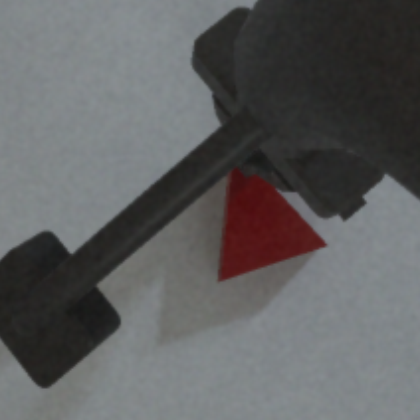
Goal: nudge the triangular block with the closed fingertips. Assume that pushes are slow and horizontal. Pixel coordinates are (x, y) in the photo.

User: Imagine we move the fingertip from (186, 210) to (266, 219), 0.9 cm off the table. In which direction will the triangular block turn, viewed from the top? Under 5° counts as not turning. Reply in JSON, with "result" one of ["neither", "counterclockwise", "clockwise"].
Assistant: {"result": "clockwise"}
